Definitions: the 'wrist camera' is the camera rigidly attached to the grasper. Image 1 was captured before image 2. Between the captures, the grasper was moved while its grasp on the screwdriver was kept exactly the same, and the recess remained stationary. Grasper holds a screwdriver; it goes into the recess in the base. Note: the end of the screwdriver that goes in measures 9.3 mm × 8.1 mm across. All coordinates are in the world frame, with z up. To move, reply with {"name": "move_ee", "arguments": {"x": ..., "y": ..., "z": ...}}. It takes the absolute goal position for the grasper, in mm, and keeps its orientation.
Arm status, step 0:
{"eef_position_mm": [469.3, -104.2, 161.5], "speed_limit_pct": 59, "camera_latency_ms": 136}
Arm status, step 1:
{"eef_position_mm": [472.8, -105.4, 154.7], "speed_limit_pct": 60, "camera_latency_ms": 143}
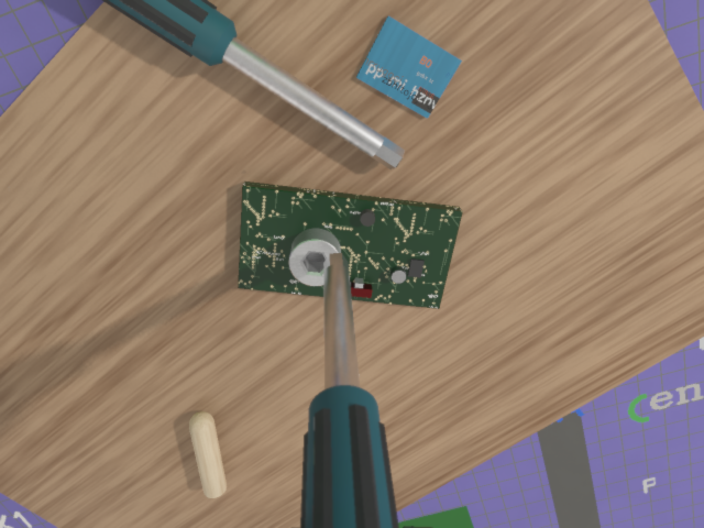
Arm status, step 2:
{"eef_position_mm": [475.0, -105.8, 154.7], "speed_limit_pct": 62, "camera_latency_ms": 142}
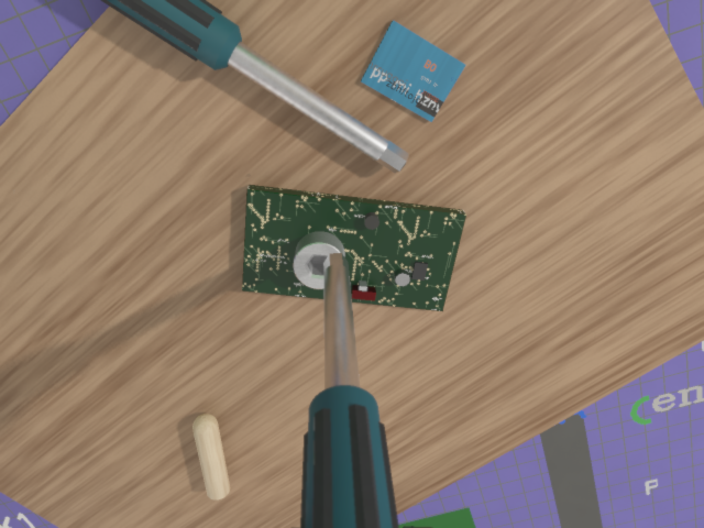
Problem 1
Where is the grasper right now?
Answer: [475.0, -105.8, 154.7]
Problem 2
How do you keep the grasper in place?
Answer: {"name": "move_ee", "arguments": {"x": 475.0, "y": -105.8, "z": 154.7}}
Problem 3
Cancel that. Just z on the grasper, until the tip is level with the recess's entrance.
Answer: {"name": "move_ee", "arguments": {"x": 475.0, "y": -105.8, "z": 144.2}}
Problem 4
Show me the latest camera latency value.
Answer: 142 ms
